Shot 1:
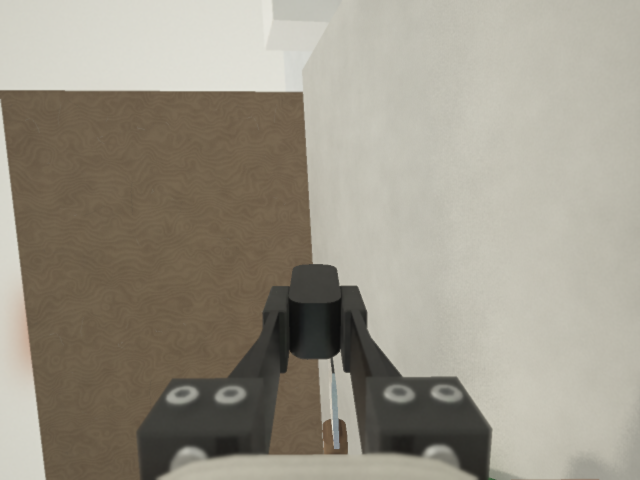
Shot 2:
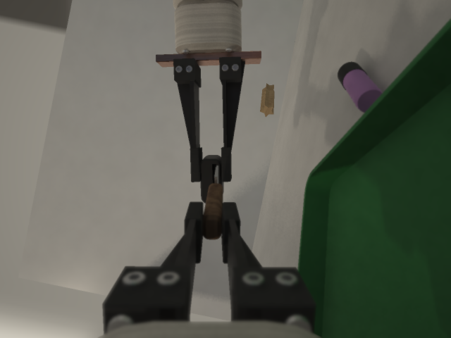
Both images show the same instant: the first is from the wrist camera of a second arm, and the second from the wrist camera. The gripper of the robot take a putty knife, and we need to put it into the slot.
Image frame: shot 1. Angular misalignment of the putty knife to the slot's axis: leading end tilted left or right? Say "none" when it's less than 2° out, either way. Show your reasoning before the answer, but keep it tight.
Leading end at [331, 355]
30 mm back along its center line: [334, 418]
If it were straight, that would be at [330, 421]
The difference has a component of 3.5 px right
At about 2.45 px/mm, that's 3.5 / 2.45 = 1.4 mm
Its tail end leans asin(1.4 / 30) = 3° that way, so its leading end points left
=> Left

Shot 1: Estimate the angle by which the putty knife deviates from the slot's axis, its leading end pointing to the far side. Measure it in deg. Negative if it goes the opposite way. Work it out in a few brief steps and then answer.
Leading end at [331, 355]
30 mm back along its center line: [334, 418]
If it were straight, that would be at [330, 421]
The difference has a component of 2.7 px to the far side
At about 1.68 px/mm, that's 2.7 / 1.68 = 1.6 mm
Its tail end leans asin(1.6 / 30) = 3° that way, so its leading end points to the near side
=> -3

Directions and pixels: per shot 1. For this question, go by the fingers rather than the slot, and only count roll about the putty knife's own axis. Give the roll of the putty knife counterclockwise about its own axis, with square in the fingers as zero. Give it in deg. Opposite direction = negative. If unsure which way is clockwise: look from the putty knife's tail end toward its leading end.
+1

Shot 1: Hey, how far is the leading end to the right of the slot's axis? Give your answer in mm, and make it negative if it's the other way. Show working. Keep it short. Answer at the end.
Leading end at [331, 355], slot at [323, 338]
Gap along the axis ≈ 6.8 mm
Pushed straight in, it lands at [331, 340]
Its miss has a component of 8.1 px right
Scale that way ≈ 2.61 px/mm
Offset = 8.1 / 2.61 = 3.1 mm
=> +3.1

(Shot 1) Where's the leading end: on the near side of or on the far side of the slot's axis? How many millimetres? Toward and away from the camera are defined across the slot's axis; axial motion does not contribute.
1.2 mm to the near side
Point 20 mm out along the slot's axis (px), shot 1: [323, 383]
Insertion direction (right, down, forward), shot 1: [0.00, -0.96, -0.27]
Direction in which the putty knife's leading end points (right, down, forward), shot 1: [-0.05, -0.95, -0.32]
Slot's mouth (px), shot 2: [214, 177]
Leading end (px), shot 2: [217, 178]
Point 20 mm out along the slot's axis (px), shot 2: [212, 183]
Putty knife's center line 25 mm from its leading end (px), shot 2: [216, 187]
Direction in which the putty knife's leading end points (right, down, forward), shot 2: [0.01, -0.25, 0.97]
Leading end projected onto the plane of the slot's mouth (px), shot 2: [218, 176]

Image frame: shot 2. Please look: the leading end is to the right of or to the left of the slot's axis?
Right

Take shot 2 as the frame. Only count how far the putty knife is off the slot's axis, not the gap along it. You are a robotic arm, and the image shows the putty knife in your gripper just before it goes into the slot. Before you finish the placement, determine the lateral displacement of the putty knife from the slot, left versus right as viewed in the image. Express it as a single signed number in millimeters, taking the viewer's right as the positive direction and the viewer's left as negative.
+3.0 mm

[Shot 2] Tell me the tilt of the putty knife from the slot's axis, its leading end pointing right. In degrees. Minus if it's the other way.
-3

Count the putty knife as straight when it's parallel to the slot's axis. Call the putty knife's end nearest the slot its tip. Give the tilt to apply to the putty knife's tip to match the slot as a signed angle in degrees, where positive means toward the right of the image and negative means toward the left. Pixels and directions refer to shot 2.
+3°
